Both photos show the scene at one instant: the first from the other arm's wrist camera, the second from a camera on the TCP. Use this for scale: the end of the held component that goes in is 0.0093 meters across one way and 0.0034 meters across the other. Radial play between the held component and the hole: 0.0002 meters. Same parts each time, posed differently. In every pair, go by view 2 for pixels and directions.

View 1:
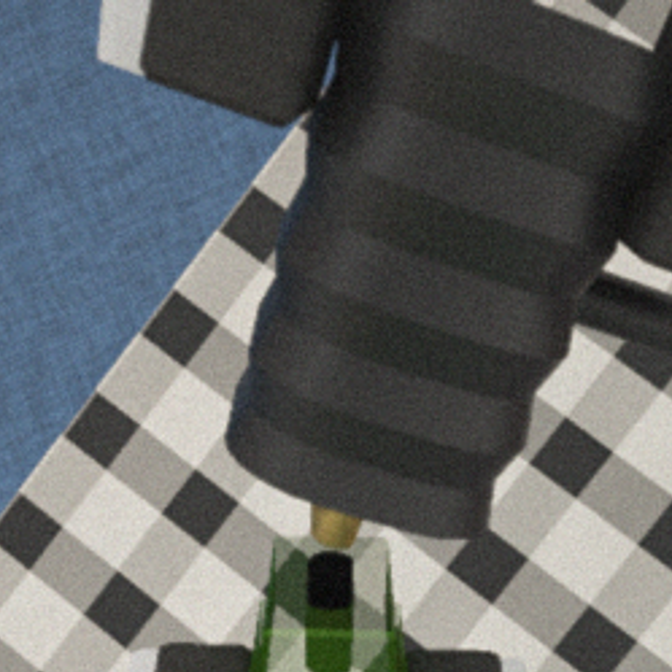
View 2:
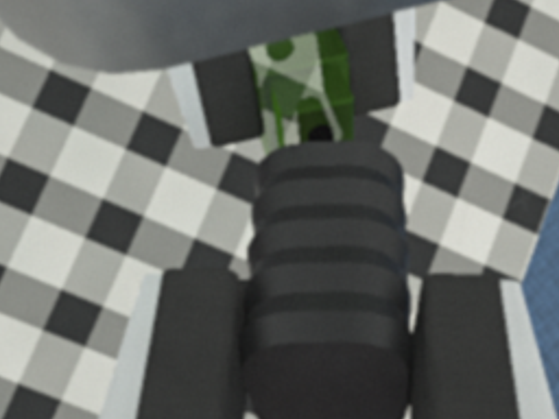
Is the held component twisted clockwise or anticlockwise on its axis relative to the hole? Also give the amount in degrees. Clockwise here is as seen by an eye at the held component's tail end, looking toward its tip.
1° anticlockwise
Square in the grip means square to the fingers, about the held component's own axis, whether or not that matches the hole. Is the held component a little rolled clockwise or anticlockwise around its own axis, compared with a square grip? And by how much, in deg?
4° anticlockwise
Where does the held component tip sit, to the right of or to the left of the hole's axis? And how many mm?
0.1 mm right
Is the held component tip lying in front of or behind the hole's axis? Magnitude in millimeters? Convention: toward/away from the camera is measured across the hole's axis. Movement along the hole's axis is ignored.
0.0 mm
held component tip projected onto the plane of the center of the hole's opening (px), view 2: x=322, y=151

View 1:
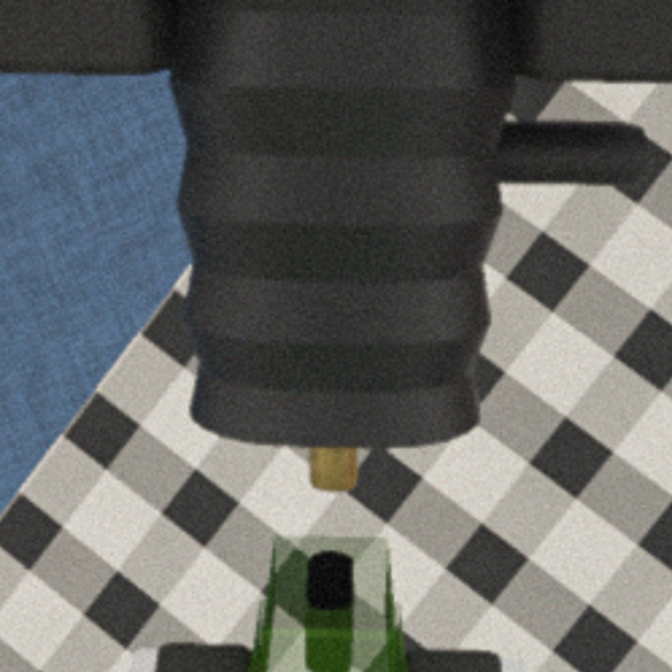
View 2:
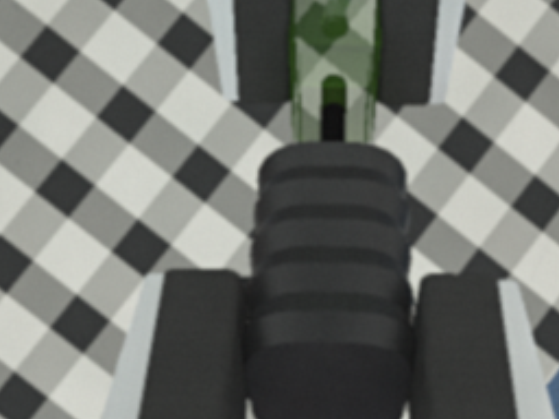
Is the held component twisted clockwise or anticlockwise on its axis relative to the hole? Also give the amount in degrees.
0°
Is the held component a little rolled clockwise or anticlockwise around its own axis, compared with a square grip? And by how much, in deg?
0°
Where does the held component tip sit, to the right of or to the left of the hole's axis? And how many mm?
0.0 mm
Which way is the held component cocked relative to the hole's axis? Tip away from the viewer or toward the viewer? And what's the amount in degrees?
0°
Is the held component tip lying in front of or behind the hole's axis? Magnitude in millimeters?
0.0 mm
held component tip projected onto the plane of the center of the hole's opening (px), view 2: x=333, y=128
